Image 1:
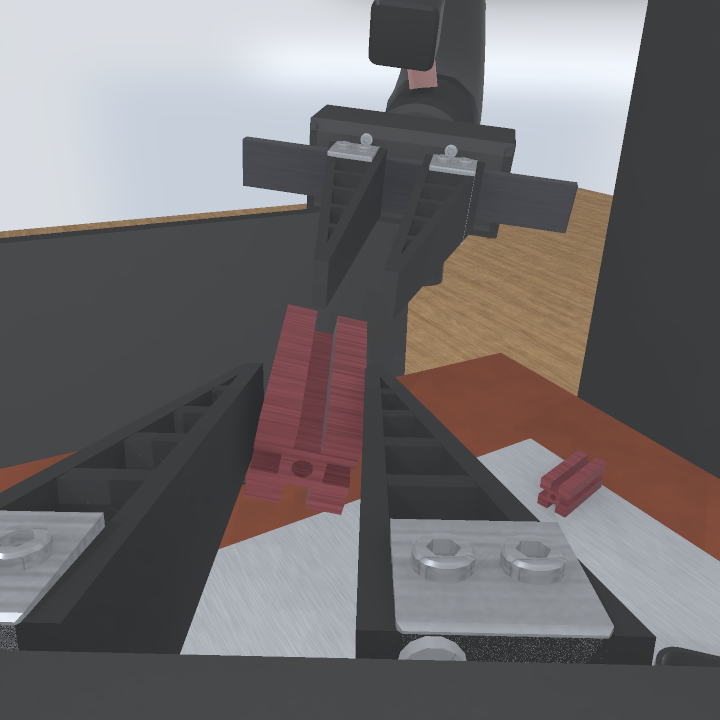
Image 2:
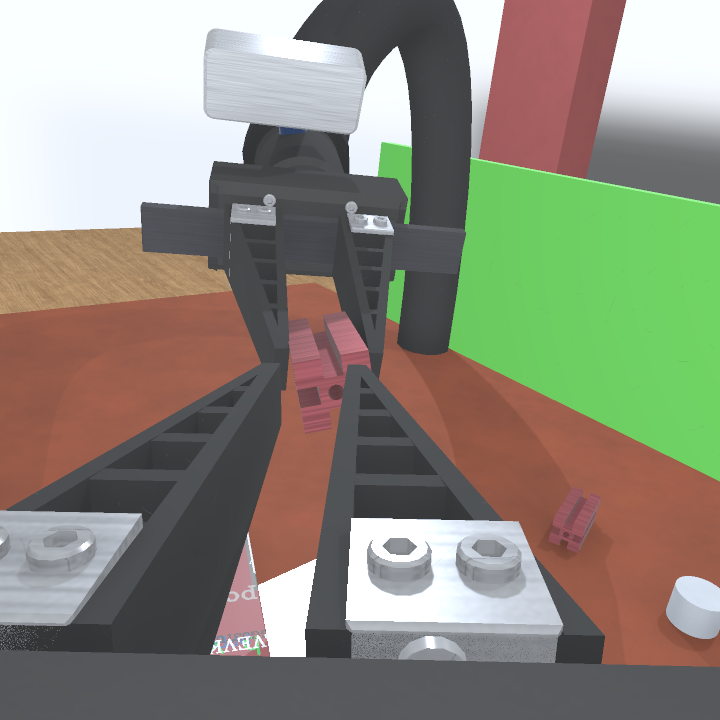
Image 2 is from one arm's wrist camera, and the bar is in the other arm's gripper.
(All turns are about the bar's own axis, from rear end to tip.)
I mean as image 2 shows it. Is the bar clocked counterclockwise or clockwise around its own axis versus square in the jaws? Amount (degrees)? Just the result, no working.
counterclockwise, 13°

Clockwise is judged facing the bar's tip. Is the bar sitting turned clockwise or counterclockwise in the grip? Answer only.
counterclockwise

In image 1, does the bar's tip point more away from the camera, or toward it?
away

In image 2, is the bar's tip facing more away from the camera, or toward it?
toward

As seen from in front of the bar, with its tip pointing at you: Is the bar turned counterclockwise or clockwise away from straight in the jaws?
counterclockwise

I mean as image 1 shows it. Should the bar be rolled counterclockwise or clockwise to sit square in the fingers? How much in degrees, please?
counterclockwise, 13°
